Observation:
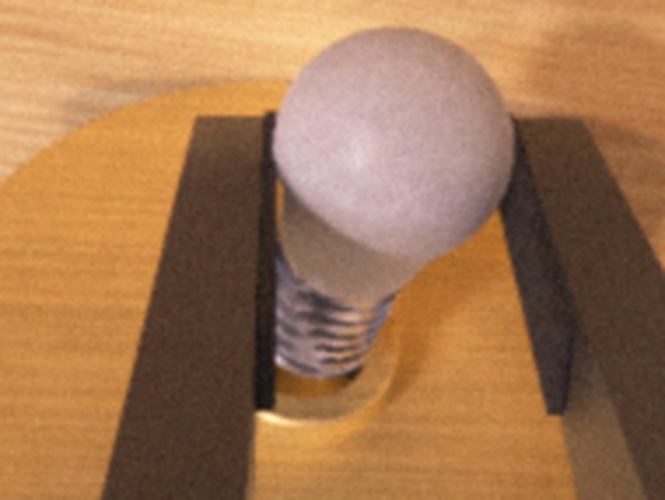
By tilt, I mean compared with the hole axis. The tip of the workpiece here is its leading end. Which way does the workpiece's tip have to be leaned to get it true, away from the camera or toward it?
Away

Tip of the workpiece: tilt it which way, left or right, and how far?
11° to the right

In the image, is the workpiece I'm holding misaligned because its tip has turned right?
No

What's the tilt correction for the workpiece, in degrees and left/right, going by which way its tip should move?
11° right

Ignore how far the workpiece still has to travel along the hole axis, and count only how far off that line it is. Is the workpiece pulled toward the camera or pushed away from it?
pulled

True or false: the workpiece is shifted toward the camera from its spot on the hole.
True
